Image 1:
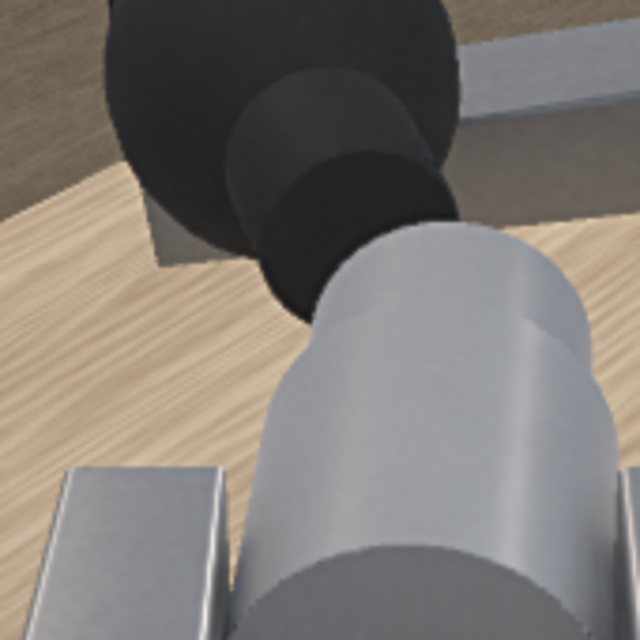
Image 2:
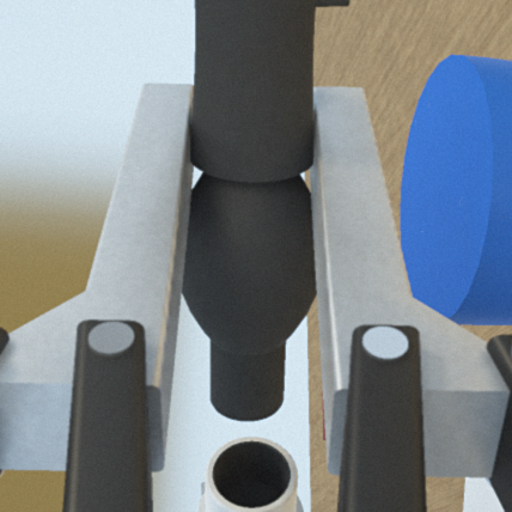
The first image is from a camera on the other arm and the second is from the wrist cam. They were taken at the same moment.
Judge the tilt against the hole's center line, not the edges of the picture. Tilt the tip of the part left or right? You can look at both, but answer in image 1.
Left

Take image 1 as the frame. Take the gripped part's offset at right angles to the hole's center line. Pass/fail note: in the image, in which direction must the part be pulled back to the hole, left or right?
Right

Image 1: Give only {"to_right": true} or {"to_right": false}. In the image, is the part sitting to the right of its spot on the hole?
{"to_right": false}

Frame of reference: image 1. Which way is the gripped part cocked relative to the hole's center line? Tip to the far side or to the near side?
near side

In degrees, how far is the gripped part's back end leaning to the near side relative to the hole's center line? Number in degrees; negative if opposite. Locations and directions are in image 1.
-4

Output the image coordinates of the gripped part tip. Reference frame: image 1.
(361, 243)

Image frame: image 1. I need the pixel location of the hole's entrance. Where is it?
(451, 346)

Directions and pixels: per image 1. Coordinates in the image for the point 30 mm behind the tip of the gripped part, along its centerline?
(271, 55)

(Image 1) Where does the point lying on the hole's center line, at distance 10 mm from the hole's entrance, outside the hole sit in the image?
(460, 260)

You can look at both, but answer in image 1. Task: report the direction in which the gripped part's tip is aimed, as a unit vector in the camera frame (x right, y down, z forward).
[0.21, 0.51, -0.84]

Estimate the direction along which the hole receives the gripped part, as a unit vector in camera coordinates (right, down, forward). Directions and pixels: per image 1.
[-0.06, 0.56, -0.83]

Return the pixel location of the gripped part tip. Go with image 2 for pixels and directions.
(246, 399)

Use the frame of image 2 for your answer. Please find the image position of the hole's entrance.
(251, 473)

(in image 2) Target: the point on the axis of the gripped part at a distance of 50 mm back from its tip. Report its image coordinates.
(253, 100)

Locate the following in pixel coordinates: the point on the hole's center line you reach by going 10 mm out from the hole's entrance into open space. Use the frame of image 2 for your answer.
(252, 435)

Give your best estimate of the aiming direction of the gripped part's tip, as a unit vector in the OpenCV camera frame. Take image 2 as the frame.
[-0.02, 0.91, 0.40]

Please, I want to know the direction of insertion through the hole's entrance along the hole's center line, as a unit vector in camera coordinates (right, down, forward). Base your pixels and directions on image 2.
[-0.02, 0.77, 0.63]

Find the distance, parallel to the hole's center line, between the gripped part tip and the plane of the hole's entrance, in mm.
11.6 mm

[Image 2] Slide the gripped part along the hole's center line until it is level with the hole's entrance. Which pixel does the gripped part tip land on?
(246, 444)

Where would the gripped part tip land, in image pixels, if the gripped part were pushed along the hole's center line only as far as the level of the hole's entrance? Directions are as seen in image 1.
(346, 341)

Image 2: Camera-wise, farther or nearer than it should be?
Farther

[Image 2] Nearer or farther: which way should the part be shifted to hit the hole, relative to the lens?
Nearer
